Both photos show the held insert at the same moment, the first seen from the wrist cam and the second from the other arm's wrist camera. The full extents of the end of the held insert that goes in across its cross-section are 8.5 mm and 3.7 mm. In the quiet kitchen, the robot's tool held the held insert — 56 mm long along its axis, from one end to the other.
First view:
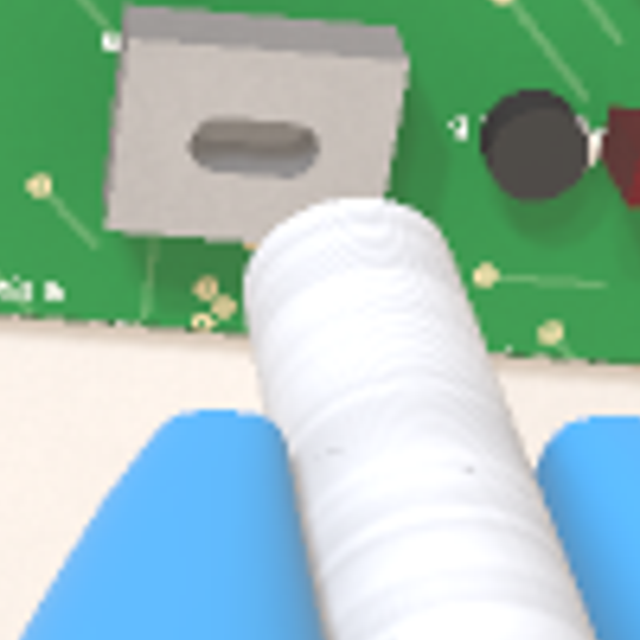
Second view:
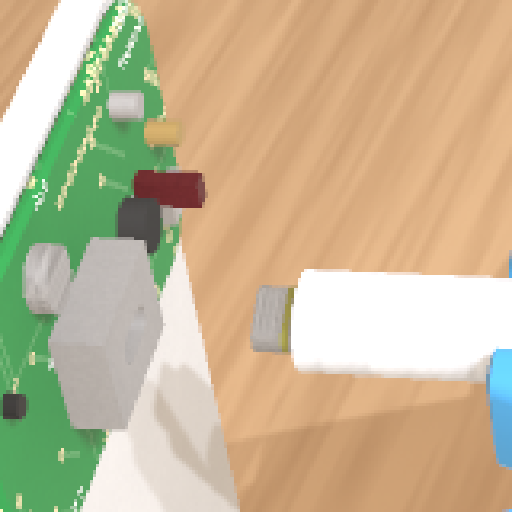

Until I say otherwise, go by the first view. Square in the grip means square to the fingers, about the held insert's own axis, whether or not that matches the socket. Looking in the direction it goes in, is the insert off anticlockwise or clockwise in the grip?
anticlockwise
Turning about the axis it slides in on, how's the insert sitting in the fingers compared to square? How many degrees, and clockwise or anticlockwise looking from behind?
17 degrees anticlockwise
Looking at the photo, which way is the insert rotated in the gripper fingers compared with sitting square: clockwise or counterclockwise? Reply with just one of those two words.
counterclockwise
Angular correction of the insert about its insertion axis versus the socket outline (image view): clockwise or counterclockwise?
clockwise
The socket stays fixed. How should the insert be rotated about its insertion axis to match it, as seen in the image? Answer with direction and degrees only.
clockwise 21 degrees
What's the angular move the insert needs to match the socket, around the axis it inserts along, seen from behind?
21 degrees clockwise
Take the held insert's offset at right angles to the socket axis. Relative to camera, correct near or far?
Near
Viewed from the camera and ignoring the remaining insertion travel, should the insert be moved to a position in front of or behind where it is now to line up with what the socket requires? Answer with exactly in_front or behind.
in_front
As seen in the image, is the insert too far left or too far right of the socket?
Too far right
